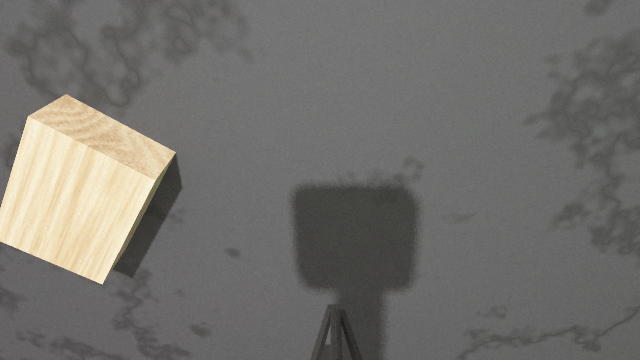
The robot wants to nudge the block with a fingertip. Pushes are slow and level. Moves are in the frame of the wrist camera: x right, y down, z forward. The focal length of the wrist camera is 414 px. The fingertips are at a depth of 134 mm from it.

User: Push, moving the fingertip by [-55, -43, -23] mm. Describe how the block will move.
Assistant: It slides, and turns counterclockwise by about 20° (seen from above).
